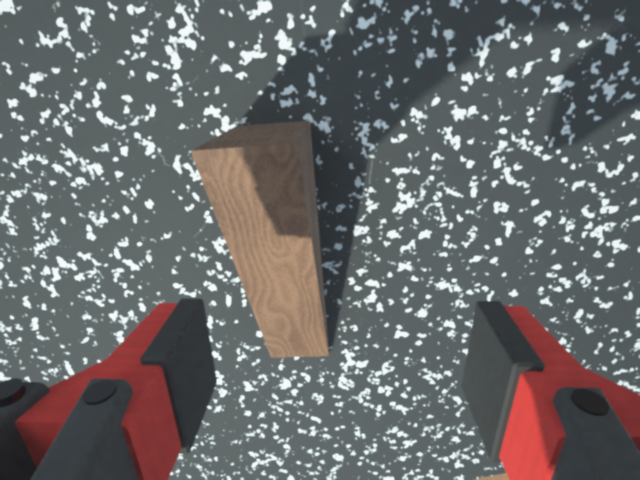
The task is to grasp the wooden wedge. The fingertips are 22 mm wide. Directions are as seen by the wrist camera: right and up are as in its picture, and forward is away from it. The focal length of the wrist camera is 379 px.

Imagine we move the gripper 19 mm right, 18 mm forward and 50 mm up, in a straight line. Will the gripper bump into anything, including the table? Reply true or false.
true

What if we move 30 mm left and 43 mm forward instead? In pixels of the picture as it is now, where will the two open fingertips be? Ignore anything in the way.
[161, 309] and [332, 311]

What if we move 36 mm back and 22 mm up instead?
[140, 254] and [569, 255]

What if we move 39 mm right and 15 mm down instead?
[376, 406] and [638, 412]

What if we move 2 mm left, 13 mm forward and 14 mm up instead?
[218, 277] and [442, 278]
